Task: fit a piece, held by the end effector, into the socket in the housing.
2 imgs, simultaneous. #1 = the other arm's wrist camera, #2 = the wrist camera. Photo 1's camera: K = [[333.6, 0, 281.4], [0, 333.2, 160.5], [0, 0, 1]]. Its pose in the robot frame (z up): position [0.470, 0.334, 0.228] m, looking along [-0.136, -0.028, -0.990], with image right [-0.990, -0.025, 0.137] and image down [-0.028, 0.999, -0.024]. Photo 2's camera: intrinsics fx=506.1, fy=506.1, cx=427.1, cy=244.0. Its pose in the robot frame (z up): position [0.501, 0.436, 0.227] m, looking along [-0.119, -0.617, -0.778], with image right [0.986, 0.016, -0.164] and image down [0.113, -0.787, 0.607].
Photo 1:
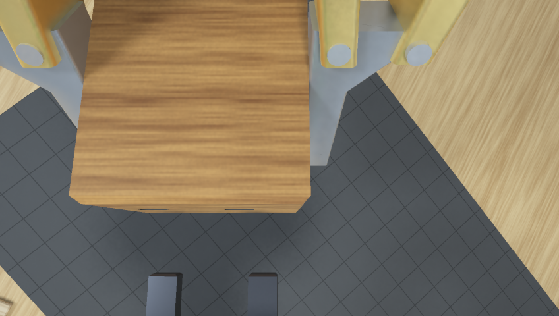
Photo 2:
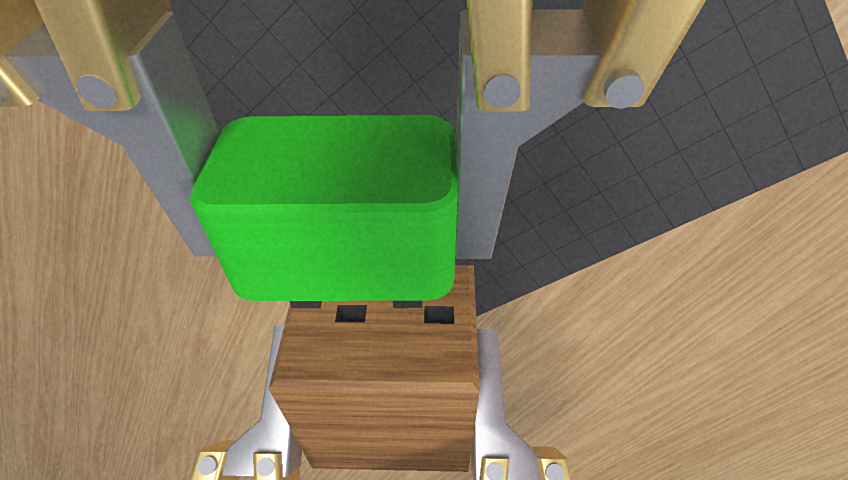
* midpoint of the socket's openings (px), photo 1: [195, 209]
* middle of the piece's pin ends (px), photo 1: [214, 273]
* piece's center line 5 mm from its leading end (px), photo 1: [213, 296]
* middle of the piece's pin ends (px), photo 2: [358, 302]
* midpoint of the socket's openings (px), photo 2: [395, 314]
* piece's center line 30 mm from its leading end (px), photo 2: [338, 201]
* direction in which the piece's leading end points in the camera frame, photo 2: [0.01, 0.68, 0.74]
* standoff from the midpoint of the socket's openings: 15 mm
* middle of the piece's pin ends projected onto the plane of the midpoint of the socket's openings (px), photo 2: [365, 337]
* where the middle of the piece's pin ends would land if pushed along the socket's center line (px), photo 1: [217, 207]

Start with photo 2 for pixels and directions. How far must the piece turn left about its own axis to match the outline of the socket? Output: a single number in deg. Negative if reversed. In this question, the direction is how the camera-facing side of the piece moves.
1

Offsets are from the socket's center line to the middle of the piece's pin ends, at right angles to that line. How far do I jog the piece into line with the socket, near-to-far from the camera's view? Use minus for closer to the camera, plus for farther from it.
+5 mm

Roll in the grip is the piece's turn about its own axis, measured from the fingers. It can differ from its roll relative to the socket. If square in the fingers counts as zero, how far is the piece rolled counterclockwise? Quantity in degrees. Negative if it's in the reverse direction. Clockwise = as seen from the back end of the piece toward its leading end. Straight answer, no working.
1

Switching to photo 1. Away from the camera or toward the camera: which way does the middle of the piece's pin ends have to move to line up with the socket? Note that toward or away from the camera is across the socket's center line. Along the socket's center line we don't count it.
away

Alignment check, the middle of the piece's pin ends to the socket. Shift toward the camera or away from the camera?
away
